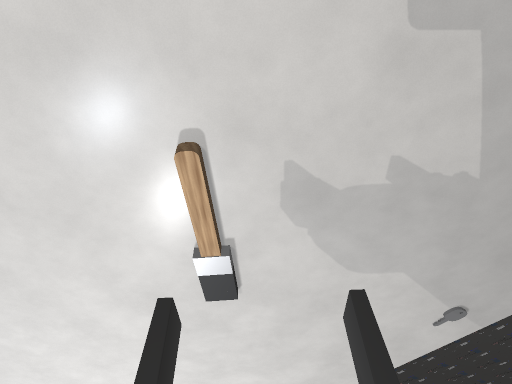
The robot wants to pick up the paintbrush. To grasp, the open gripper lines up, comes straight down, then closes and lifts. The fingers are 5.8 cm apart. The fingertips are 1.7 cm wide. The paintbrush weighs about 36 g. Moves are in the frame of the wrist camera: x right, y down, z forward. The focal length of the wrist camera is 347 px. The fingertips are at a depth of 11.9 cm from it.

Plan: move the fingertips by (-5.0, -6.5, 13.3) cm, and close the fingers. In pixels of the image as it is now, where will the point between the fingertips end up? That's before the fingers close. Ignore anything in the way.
(190, 157)

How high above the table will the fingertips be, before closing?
0.6 cm

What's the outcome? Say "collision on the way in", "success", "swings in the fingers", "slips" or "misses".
success
